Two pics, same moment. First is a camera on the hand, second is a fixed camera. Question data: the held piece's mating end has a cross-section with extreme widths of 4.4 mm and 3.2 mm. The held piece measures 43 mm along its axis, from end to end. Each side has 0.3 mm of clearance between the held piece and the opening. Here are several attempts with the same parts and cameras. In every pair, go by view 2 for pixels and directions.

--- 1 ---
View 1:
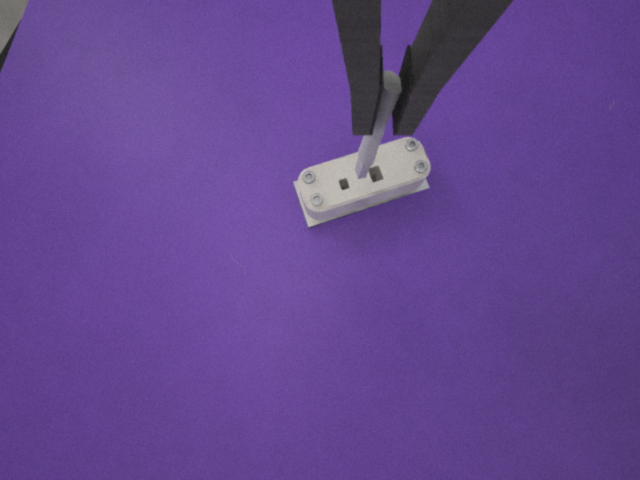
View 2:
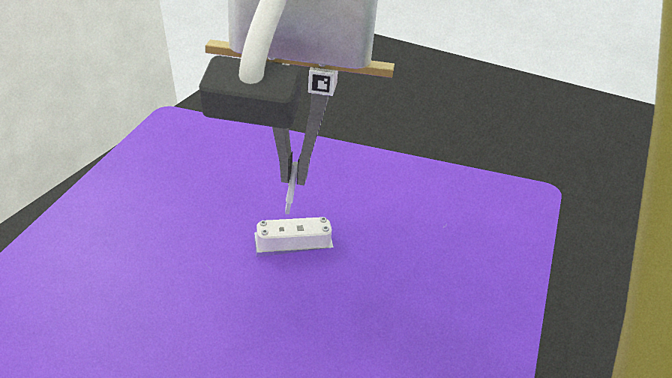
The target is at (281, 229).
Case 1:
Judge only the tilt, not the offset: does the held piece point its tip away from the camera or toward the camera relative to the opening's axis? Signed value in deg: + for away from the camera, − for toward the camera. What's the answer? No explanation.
-9
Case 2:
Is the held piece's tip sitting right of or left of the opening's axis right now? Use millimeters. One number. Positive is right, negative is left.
4
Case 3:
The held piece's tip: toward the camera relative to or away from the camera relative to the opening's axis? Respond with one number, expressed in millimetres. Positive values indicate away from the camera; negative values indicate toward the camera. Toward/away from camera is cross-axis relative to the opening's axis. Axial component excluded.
-6
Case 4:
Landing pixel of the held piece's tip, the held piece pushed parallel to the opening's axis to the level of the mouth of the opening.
(286, 234)
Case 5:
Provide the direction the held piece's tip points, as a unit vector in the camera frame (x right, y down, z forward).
[-0.19, 0.86, 0.47]

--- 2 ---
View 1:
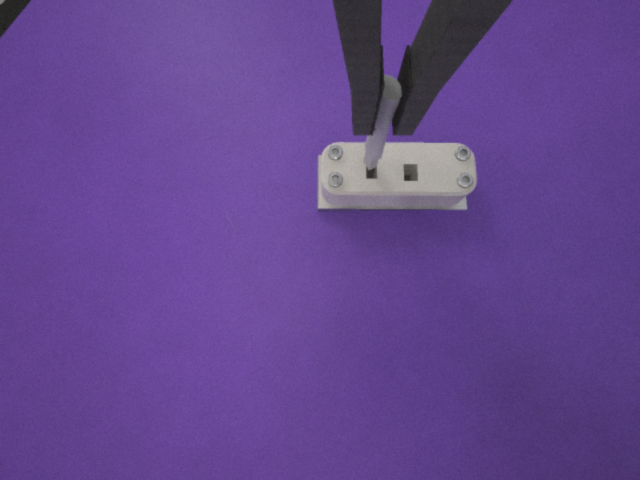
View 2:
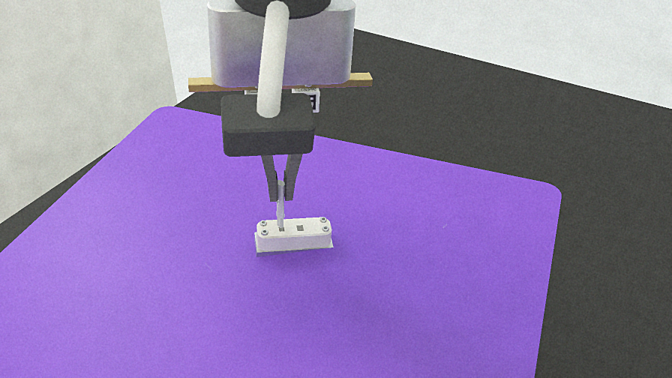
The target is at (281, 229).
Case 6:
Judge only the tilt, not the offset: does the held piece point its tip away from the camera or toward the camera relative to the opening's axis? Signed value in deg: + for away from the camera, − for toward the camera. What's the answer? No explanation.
-2
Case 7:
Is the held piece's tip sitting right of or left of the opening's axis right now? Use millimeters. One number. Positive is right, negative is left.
-1
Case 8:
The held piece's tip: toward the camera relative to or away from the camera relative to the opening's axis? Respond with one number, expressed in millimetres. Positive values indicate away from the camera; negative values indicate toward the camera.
3
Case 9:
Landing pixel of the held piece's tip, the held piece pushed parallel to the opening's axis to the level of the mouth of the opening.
(280, 226)
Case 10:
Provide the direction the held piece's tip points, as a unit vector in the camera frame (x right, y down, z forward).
[-0.06, 0.81, 0.59]

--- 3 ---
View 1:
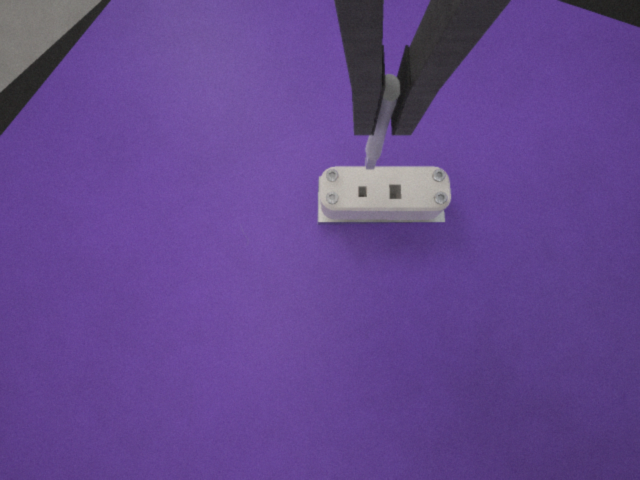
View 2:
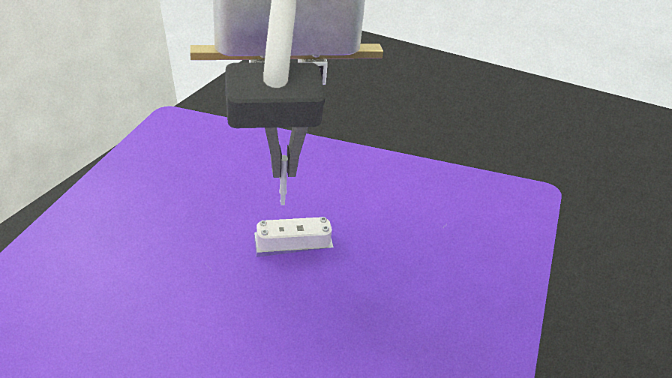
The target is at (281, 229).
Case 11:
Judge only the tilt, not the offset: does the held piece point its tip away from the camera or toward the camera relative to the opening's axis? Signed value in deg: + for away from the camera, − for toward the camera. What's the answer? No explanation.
0
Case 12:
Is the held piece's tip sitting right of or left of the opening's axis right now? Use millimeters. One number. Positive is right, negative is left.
0
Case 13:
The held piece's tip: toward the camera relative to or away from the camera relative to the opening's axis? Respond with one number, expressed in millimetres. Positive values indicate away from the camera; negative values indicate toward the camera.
0
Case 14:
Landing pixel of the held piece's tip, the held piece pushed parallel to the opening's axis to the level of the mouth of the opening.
(281, 229)
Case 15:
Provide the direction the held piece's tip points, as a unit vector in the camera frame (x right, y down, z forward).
[-0.08, 0.79, 0.61]

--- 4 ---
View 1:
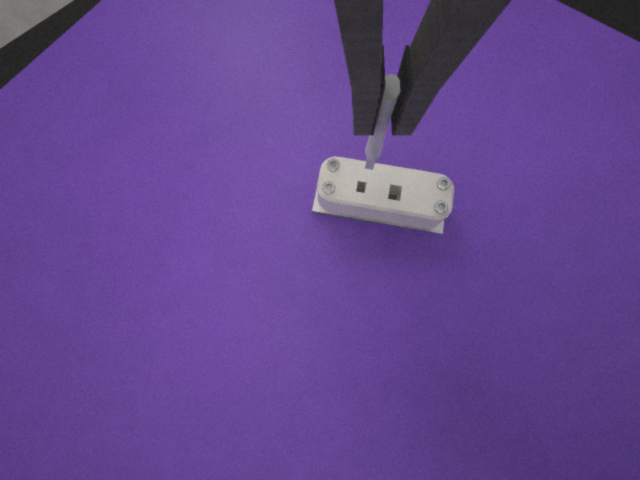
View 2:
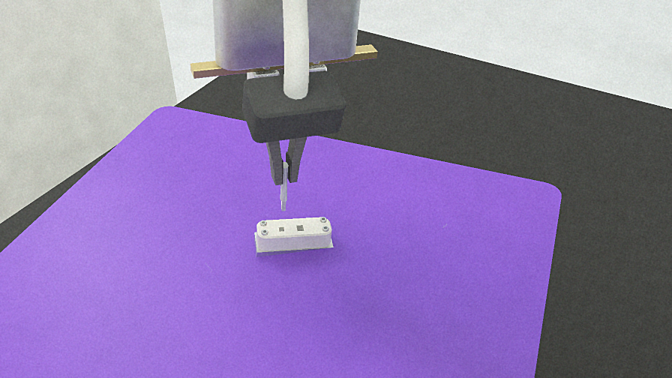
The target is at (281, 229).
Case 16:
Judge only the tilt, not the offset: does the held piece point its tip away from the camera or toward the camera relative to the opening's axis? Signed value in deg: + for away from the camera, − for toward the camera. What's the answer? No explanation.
0
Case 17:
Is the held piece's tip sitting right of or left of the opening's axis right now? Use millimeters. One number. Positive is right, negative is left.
1
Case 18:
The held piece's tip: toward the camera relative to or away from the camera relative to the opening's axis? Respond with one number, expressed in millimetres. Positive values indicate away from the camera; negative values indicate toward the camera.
1
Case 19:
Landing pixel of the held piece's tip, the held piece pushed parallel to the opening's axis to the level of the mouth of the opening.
(282, 228)
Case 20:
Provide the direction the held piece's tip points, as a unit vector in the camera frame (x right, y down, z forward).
[-0.07, 0.78, 0.62]

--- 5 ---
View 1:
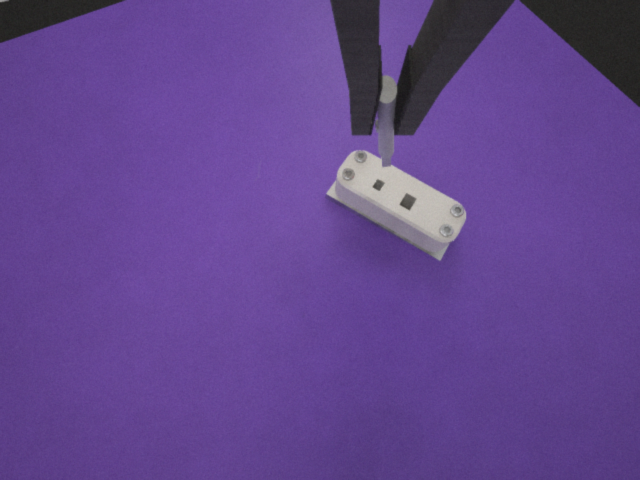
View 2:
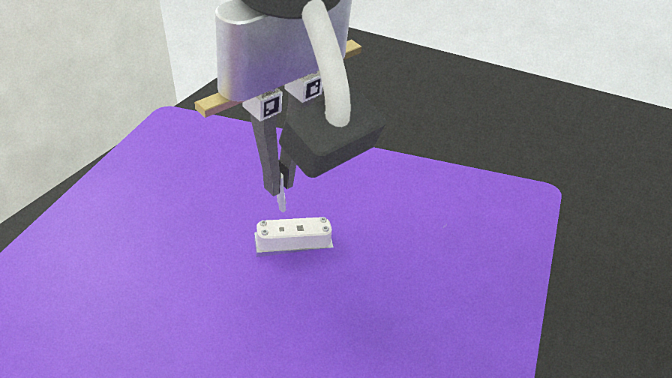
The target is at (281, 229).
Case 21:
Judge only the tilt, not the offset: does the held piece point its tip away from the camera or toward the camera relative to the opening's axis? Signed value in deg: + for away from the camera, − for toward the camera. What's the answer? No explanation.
14
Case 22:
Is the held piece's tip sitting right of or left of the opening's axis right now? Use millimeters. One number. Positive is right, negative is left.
0
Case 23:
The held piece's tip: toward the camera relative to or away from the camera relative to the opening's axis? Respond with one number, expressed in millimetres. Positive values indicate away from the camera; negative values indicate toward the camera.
-3
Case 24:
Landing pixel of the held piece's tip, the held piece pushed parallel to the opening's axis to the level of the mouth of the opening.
(281, 231)
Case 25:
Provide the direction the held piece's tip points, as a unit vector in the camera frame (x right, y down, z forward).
[0.01, 0.62, 0.79]
